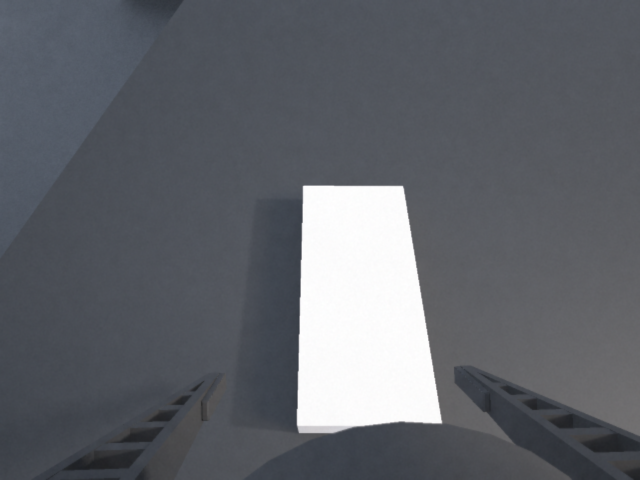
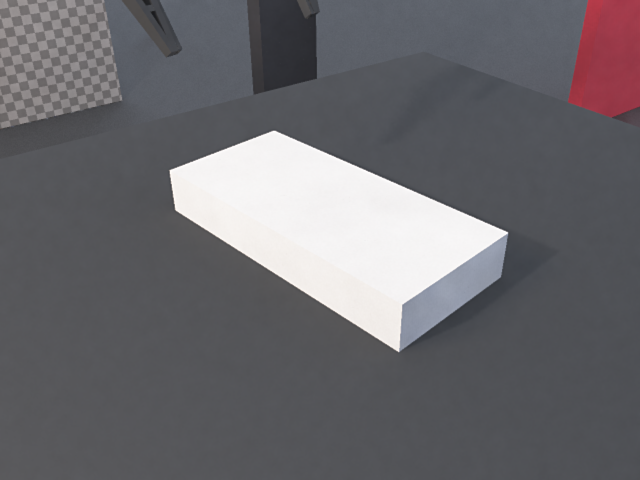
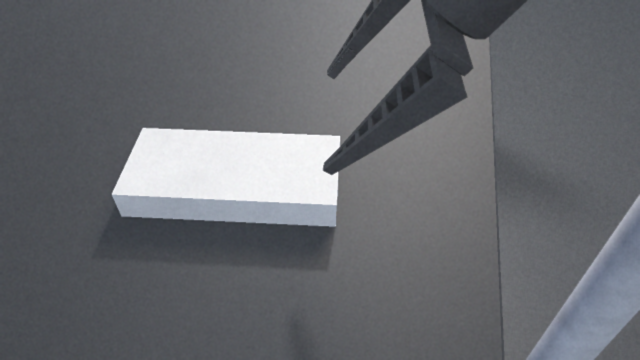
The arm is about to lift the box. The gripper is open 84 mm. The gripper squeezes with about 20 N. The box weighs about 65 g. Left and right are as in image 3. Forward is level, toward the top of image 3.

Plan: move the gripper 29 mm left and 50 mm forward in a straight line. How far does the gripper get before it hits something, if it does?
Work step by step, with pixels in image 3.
Path of the gripper's tip: [329, 117] to [286, 71]
Height above the table: 85 mm to 85 mm
Nothing is in the way.
Answer: All the way
